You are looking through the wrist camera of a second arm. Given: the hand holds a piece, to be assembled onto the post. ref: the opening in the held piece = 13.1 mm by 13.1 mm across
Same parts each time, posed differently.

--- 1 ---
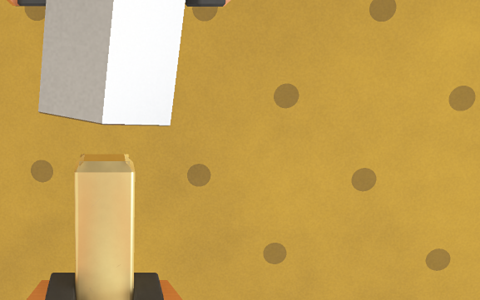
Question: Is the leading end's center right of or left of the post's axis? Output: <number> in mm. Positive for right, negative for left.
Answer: 0.2
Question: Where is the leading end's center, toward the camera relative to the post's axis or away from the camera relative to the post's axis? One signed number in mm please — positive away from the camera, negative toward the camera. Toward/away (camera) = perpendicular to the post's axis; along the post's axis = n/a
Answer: -5.0
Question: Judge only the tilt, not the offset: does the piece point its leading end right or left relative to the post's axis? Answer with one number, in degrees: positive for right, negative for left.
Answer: -6

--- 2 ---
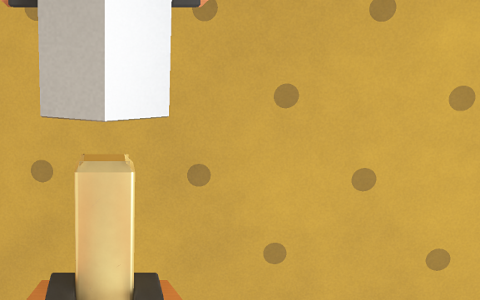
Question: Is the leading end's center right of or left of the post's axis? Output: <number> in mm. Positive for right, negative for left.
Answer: 0.0
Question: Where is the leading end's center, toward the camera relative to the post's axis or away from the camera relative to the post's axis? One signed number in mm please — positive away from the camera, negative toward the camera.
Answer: 0.0
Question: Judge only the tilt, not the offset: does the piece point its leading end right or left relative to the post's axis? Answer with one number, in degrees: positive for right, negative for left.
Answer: 0

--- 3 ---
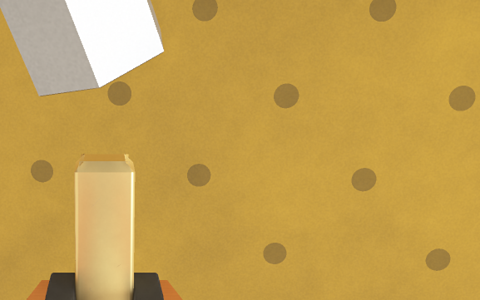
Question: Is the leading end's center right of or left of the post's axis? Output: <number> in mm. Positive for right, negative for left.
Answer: -0.6
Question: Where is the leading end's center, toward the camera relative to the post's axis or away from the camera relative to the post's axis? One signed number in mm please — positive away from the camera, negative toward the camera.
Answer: -3.9
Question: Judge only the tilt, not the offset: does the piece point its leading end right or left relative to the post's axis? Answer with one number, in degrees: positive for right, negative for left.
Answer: 21

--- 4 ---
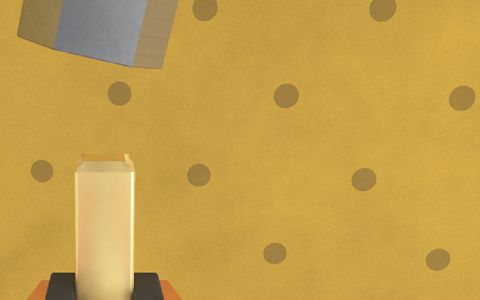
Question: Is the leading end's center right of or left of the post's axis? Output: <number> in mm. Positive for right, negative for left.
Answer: -3.0
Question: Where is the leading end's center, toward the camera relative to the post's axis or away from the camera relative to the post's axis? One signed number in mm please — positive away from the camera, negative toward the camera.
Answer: -4.3
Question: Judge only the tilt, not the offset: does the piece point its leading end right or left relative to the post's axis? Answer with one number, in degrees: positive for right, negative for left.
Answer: -13

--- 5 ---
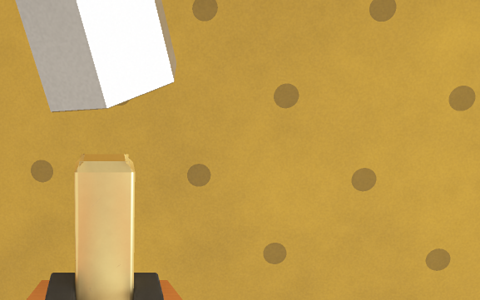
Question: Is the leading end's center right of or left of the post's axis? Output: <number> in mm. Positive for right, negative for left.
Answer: 2.3
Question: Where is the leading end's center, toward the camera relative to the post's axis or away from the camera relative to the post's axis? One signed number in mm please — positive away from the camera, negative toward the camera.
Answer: 0.7
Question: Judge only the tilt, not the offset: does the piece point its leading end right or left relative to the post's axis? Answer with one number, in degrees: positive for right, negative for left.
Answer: 16

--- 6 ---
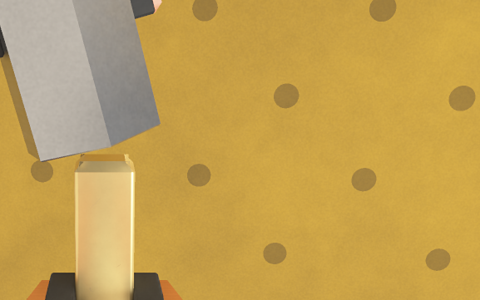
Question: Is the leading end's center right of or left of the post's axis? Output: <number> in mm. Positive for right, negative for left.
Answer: -2.4
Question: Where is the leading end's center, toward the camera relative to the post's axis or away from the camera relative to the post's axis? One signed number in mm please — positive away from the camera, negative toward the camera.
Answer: -2.0
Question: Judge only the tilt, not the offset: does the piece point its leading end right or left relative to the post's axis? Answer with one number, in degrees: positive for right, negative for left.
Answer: 15

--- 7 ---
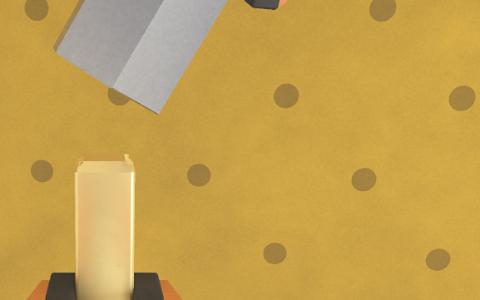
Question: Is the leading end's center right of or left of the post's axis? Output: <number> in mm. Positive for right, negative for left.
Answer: -0.2
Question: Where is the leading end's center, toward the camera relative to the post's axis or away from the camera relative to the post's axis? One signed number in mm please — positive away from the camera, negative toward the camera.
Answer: 12.1
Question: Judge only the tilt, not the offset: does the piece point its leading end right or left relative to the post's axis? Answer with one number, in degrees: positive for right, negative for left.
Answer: -31
